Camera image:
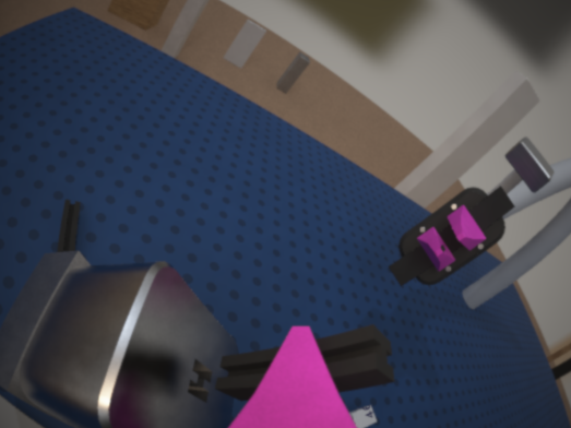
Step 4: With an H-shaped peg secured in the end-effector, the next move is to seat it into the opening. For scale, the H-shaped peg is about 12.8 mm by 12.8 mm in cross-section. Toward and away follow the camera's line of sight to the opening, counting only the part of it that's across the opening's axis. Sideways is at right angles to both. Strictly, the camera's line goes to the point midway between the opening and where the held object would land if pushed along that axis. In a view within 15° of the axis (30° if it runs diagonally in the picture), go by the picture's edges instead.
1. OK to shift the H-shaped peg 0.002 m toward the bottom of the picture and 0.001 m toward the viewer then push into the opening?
No. Tilt the H-shaped peg's back end 5 degrees toward the bottom of the picture and 19 degrees away from the viewer, pivoting on its tip. Roll it 2 degrees anticlockwise, as seen from its back end. Then make that move, and push it straight in.
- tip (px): [231, 379]
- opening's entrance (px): [200, 381]
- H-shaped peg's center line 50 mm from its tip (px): [364, 358]
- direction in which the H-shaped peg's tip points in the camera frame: [-0.85, 0.40, 0.33]
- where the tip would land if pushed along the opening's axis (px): [201, 376]
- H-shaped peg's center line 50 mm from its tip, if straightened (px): [378, 373]
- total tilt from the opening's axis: 20 degrees
